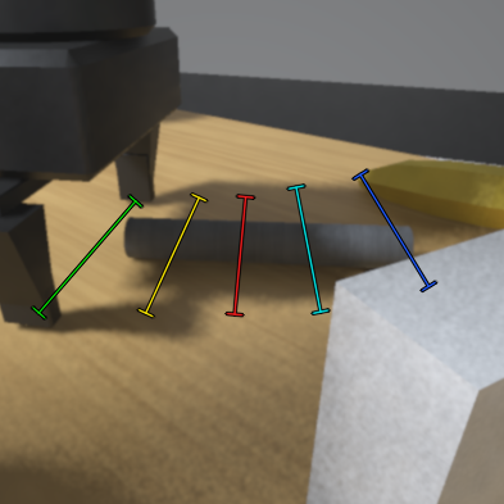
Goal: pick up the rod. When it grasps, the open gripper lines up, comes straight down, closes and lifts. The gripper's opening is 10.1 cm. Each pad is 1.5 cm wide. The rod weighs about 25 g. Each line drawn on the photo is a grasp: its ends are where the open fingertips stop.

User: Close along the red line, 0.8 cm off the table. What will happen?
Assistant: It's held firmly, and lifts cleanly.
